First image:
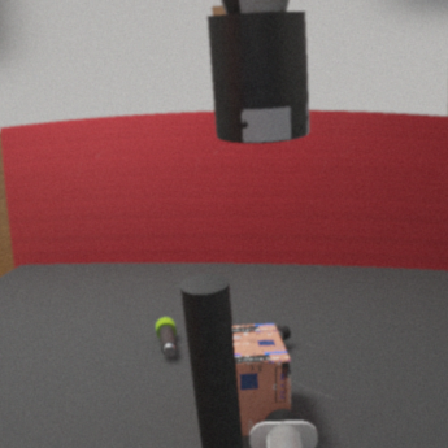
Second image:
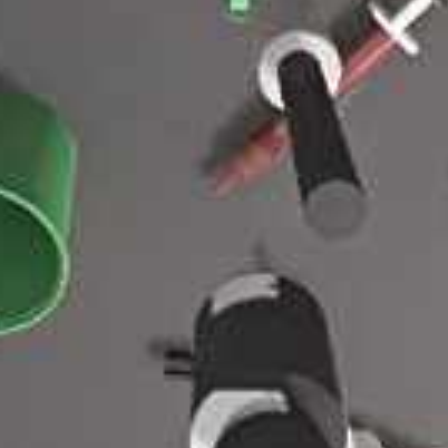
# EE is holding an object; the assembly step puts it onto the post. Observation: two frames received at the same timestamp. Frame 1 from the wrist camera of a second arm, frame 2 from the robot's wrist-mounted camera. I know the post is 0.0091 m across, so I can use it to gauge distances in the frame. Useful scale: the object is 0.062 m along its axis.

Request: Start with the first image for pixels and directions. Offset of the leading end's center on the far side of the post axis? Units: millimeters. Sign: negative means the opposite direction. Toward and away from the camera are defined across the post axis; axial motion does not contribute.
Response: 0.4
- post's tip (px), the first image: (204, 283)
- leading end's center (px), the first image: (263, 134)
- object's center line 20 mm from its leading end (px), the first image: (256, 17)
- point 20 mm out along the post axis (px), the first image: (194, 178)
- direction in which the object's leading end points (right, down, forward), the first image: [0.05, 0.84, 0.55]
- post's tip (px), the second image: (335, 210)
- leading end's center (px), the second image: (260, 332)
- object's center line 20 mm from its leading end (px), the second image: (269, 433)
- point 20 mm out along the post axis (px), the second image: (353, 276)
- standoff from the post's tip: 26.8 mm
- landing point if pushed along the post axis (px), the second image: (252, 235)
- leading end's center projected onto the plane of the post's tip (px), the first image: (270, 277)
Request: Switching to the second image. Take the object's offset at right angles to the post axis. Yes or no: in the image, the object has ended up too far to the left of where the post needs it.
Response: Yes
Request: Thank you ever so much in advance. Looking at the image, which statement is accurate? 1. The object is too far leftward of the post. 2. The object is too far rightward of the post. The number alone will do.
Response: 1
